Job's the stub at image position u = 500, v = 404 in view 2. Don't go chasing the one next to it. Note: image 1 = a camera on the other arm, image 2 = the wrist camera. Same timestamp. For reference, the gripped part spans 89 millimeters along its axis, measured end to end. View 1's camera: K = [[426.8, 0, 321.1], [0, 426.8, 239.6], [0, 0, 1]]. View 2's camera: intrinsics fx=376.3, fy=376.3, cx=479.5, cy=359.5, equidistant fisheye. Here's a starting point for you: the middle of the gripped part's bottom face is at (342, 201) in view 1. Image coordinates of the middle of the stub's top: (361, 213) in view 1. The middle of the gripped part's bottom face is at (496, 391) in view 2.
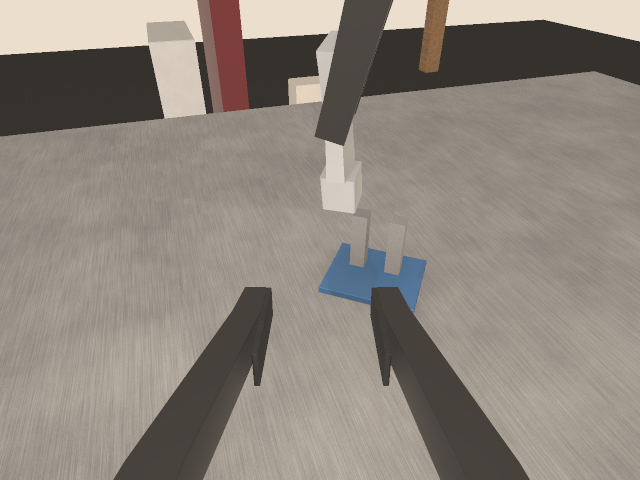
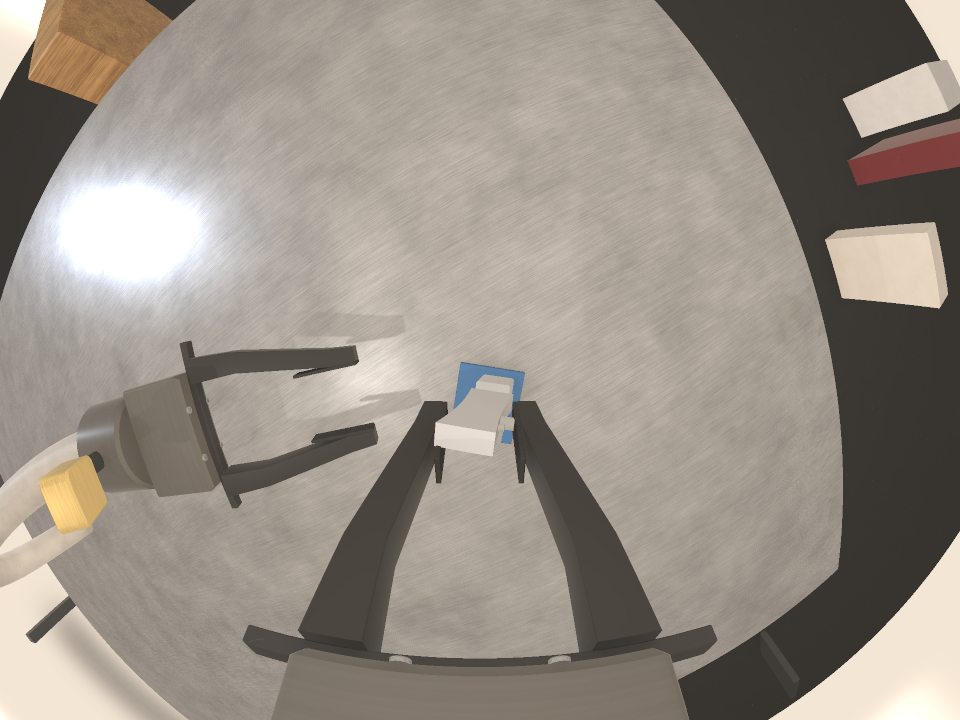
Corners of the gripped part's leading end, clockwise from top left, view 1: (331, 188), (362, 192), (354, 214), (322, 209)
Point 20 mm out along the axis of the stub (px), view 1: (364, 182)
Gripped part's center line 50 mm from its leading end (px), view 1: (338, 123)
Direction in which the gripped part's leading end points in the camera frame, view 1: [0.07, 0.70, 0.71]
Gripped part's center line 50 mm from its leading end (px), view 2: (482, 412)
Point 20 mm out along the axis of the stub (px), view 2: (502, 414)
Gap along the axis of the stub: 8.6 mm
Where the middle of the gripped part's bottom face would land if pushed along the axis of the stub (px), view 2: (496, 387)
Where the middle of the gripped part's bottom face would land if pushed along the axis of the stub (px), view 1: (342, 213)
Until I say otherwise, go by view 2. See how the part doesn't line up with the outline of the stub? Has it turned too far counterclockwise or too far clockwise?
counterclockwise
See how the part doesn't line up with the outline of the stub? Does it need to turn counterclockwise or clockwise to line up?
clockwise
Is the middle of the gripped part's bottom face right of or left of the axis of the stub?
Left
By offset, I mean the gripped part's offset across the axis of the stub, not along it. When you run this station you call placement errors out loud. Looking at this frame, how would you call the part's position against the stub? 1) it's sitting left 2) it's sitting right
1
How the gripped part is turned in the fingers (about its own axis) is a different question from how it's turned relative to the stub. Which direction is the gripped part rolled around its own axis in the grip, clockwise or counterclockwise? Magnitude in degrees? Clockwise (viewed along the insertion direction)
Clockwise, 6°
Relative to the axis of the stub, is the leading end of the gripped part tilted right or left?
Right
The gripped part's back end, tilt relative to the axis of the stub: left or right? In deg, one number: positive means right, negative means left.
-9
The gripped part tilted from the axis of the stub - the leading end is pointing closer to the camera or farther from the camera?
Farther
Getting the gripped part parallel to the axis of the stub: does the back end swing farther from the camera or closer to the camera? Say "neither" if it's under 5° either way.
neither
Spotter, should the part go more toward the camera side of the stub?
No
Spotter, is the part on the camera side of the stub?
Yes
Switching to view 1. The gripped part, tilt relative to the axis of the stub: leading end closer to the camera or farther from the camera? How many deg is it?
Farther, 9°
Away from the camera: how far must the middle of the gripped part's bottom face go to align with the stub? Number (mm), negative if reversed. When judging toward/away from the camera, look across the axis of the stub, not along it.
1.9
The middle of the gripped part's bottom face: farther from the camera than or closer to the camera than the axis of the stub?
Closer
